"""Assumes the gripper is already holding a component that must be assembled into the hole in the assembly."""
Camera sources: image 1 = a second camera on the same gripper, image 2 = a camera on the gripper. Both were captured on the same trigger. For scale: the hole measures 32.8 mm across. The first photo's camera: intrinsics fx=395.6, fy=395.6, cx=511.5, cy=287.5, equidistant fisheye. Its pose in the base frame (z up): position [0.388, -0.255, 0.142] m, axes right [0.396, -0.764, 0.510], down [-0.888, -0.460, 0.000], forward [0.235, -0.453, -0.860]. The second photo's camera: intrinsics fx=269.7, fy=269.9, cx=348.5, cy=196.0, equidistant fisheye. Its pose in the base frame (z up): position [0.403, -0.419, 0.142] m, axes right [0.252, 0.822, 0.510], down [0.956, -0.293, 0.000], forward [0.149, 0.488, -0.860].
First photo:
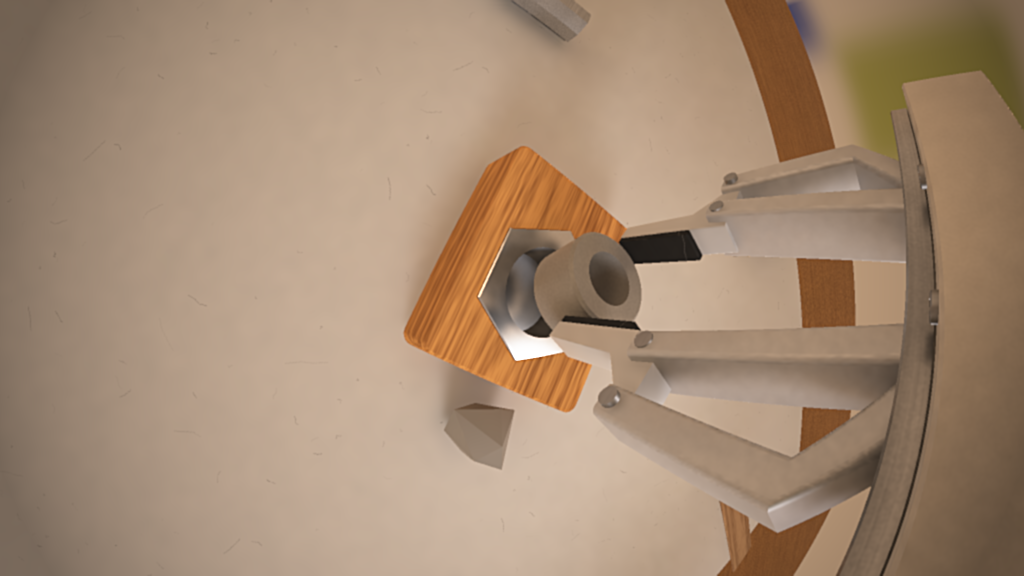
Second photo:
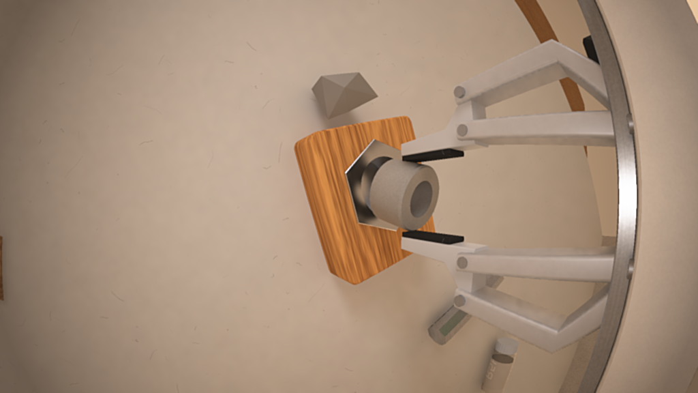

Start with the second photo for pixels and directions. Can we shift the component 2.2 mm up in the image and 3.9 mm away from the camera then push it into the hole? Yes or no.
No. Tilt the component's rear end 15.1° up in the image and 9.8° toward the camera, pivoting on its leading end. Then make that move, and slide it straight in.
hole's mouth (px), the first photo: (545, 292)
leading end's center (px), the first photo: (571, 295)
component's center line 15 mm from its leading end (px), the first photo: (601, 282)
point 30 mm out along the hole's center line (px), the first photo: (603, 293)
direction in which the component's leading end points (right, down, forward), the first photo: [-0.53, 0.30, 0.79]
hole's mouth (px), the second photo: (386, 186)
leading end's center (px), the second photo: (392, 189)
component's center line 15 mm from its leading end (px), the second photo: (415, 197)
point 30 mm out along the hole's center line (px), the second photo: (426, 184)
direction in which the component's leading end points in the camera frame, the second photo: [-0.64, -0.25, 0.73]
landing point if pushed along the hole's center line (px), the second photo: (380, 190)
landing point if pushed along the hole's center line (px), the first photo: (555, 295)
